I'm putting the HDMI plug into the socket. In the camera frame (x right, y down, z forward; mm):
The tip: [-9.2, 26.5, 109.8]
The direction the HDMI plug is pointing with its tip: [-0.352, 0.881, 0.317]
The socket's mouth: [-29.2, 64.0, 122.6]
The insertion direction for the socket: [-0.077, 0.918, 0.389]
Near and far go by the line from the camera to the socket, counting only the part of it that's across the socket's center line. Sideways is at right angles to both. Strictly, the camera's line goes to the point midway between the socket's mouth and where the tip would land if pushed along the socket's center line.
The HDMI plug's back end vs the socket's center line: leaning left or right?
Right

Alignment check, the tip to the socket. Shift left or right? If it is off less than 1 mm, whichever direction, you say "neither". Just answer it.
Left

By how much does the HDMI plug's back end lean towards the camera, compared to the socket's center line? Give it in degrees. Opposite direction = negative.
-1

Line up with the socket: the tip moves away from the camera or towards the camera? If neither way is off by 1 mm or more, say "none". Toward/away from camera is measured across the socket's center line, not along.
none
